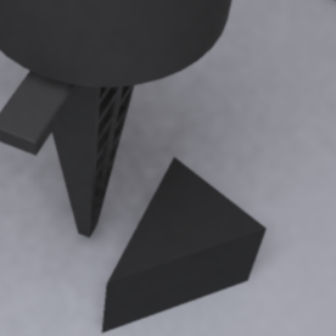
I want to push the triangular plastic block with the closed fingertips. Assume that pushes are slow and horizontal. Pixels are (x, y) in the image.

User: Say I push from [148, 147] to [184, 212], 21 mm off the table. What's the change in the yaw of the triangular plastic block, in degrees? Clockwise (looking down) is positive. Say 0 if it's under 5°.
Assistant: 23
